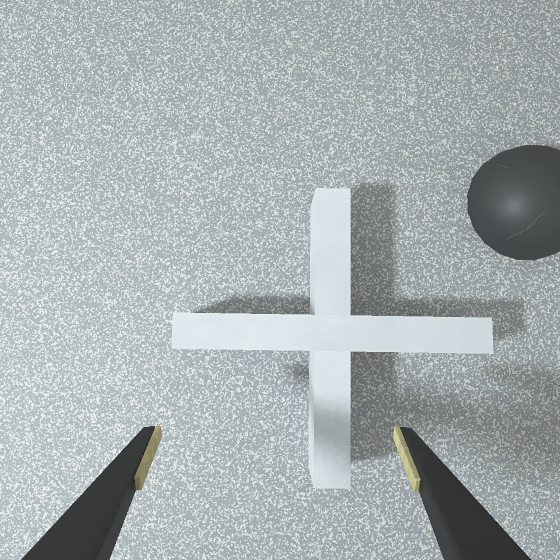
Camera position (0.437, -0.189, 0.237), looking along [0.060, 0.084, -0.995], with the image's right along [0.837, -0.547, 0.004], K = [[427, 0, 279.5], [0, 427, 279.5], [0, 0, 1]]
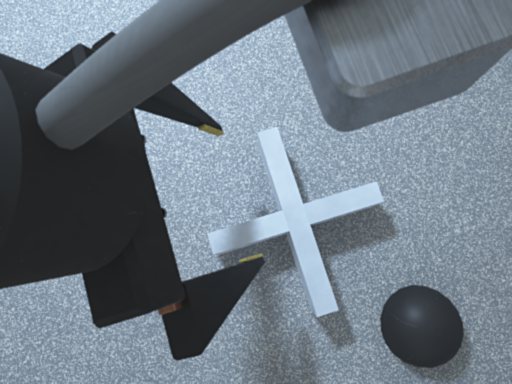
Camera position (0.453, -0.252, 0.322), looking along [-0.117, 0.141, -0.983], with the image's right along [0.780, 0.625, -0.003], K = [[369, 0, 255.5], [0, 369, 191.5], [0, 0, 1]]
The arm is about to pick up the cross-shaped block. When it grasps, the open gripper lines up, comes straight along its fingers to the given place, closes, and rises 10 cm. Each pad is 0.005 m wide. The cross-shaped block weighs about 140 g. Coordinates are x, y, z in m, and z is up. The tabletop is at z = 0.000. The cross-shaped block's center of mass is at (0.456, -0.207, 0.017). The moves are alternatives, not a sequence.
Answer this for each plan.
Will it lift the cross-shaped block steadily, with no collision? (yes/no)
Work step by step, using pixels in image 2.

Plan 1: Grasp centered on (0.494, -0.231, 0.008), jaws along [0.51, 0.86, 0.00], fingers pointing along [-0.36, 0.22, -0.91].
Open fingertips: (261, 290) and (360, 252)
Their height above the table: 0.008 m
Way in: clear.
The fingers overlap it by 0.029 m from their tips.
Width at the pads: 0.017 m
Once gripped, the pads press on it head-on.
Weight: about 140 g
Center of mass: (294, 219)
The pads can hold that.
Answer: yes

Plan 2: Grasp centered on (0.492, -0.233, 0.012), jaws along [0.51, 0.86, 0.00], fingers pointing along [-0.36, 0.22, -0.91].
Open fingertips: (257, 290) and (358, 252)
Their height above the table: 0.012 m
Way in: clear.
The fingers overlap it by 0.025 m from their tips.
Width at the pads: 0.017 m
Once gripped, the pads press on it head-on.
Weight: about 140 g
Center of mass: (294, 219)
The pads can hold that.
Answer: yes

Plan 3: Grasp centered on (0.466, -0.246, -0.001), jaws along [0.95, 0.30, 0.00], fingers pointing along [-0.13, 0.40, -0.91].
Open fingertips: (224, 245) and (321, 283)
Their height above the table: -0.001 m
Way in: a finger hits the cross-shaped block at (323, 310).
Answer: no

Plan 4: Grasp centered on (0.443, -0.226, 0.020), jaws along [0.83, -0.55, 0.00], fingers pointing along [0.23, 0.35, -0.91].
Open fingertips: (250, 176) and (284, 280)
Their height above the table: 0.020 m
Way in: clear.
The fingers overlap it by 0.016 m from their tips.
Width at the pads: 0.016 m
Once gripped, the pads press on it head-on.
Weight: about 140 g
Center of mass: (294, 219)
The pads can hold that.
Answer: yes

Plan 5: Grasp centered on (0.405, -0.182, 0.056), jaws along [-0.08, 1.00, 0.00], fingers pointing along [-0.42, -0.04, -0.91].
Open fingertips: (231, 193) and (297, 99)
Their height above the table: 0.056 m
Way in: clear.
Between the pads: nothing. They close 0.024 m short of it.
Answer: no
